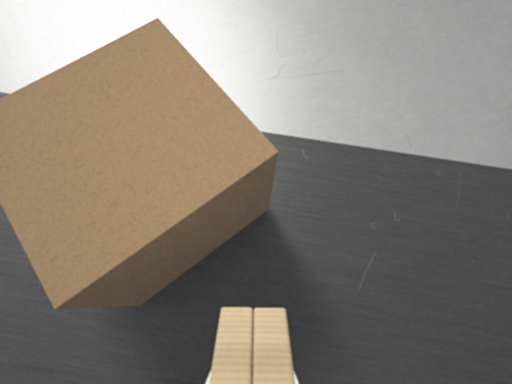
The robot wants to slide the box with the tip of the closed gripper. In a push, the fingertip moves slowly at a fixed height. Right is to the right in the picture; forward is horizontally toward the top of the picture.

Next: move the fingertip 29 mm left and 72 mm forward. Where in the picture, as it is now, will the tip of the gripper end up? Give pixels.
[187, 137]

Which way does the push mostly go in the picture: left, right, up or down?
up

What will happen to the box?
It slides, and turns counterclockwise by about 25° (seen from above).

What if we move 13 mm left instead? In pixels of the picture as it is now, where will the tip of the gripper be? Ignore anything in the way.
[217, 316]

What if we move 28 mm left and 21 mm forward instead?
[180, 256]

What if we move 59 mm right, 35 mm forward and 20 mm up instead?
[432, 206]

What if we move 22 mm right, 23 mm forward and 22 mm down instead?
[303, 259]
